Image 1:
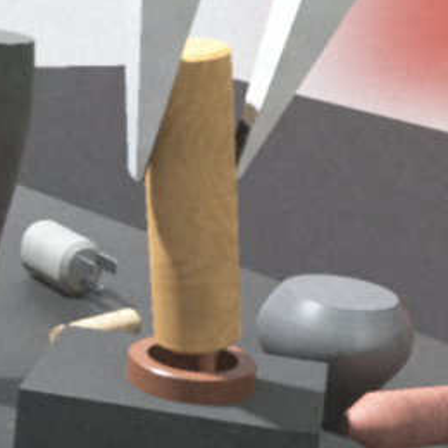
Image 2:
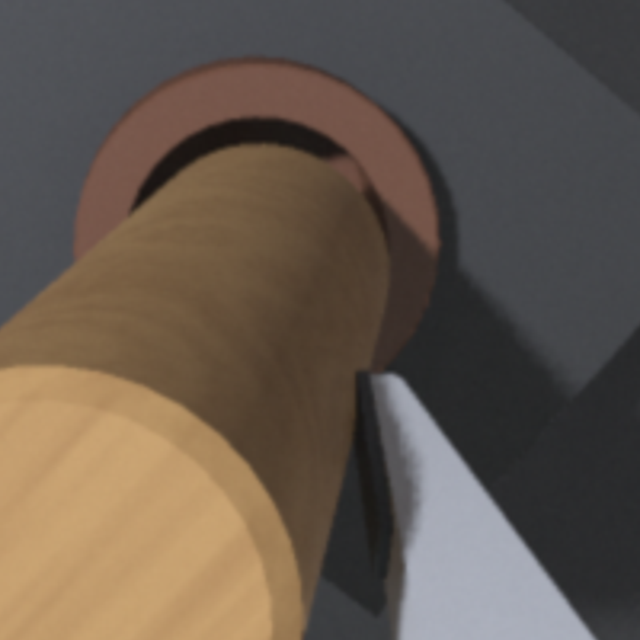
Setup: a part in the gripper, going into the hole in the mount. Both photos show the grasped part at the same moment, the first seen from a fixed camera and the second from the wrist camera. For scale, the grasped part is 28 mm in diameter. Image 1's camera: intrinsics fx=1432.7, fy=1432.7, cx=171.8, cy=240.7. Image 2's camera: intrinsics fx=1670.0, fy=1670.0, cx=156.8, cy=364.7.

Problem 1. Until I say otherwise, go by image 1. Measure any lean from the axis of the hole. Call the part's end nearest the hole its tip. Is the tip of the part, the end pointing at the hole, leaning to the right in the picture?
Yes
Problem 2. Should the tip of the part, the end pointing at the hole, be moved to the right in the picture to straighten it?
No
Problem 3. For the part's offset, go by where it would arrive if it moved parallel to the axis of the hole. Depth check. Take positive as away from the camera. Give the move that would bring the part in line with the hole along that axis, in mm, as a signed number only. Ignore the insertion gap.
+0.6
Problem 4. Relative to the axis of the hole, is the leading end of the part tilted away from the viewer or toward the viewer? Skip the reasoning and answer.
away
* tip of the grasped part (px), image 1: (197, 338)
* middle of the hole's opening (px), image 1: (192, 356)
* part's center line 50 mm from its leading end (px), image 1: (191, 190)
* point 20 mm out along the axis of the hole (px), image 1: (200, 297)
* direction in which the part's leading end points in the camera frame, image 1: [0.05, 0.94, 0.33]
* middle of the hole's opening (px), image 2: (256, 248)
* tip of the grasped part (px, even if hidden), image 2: (262, 269)
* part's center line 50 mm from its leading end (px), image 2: (186, 392)
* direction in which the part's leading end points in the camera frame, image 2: [0.18, -0.26, 0.95]
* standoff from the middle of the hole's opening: 6.4 mm
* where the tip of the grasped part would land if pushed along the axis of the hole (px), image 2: (259, 257)
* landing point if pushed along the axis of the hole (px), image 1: (195, 357)
